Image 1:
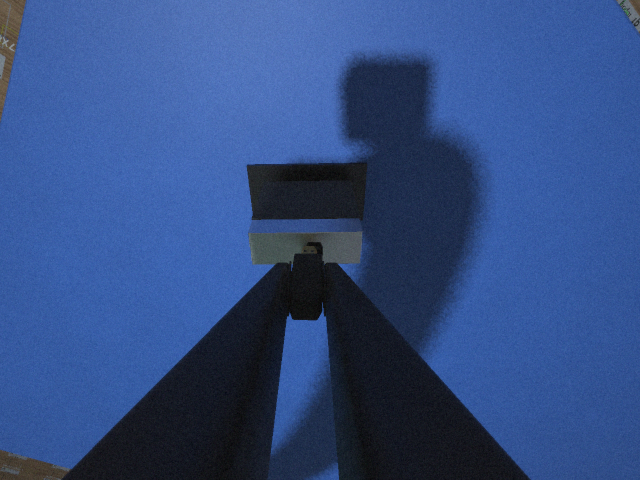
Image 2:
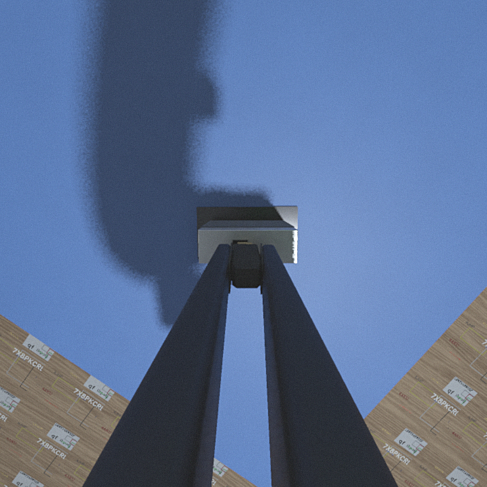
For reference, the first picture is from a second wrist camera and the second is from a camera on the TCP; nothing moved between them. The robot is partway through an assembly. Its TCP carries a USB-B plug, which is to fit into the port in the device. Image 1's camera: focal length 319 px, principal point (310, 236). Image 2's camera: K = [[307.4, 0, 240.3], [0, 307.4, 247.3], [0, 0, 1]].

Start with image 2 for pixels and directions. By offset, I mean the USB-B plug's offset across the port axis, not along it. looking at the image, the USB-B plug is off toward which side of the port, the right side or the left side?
the right side

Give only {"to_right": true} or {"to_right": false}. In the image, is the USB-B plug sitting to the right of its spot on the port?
{"to_right": true}

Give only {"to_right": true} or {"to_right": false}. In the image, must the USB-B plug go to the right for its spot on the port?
{"to_right": false}

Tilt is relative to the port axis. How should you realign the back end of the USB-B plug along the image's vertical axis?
Tilt it up
